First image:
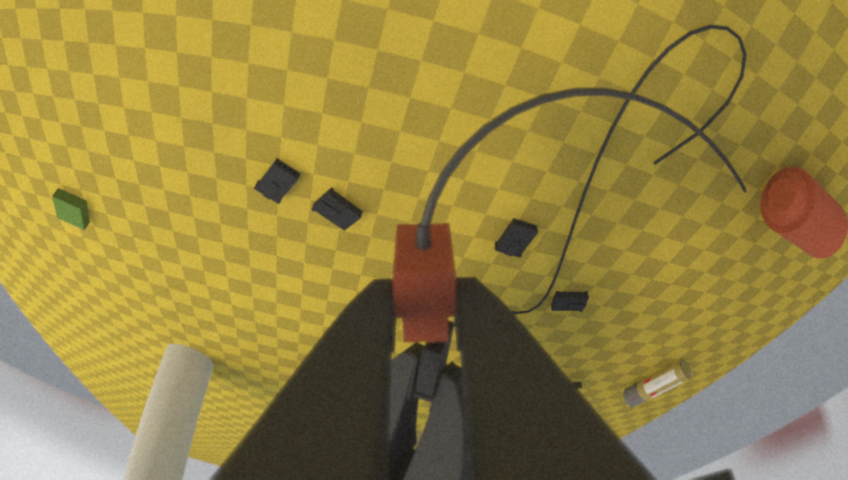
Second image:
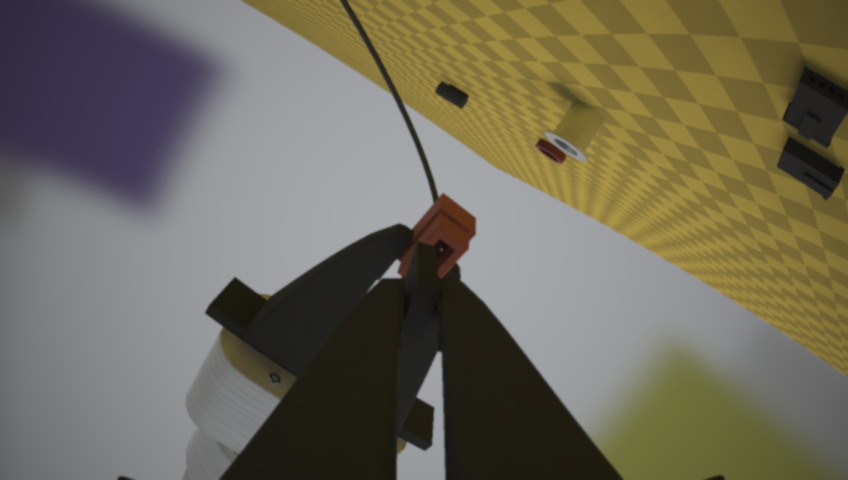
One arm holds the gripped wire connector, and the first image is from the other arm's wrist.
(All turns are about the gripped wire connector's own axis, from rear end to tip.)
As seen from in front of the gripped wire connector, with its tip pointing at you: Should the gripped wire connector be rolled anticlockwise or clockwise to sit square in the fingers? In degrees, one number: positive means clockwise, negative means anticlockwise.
17
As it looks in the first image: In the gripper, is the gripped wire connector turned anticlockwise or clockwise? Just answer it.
anticlockwise
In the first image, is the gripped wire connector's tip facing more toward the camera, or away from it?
toward
